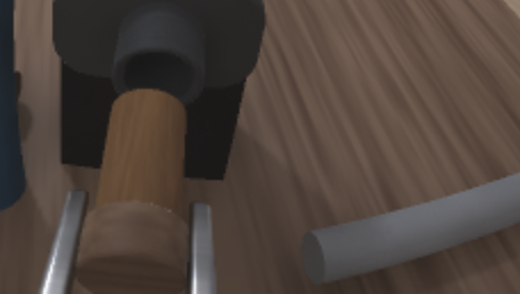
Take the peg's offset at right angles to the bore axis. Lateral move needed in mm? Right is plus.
1 mm

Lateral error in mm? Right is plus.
-1 mm

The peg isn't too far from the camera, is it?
No, it isn't.
